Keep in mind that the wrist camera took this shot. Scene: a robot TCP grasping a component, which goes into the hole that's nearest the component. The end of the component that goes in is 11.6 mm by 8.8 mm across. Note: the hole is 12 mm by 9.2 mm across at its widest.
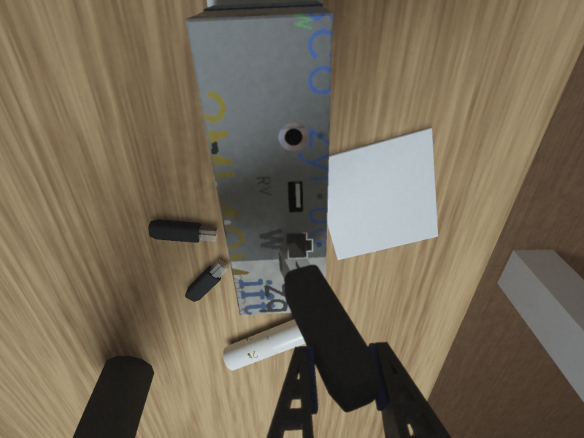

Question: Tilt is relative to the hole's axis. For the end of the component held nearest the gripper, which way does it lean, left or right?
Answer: right
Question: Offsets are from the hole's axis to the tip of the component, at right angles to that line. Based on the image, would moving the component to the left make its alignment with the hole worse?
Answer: Yes
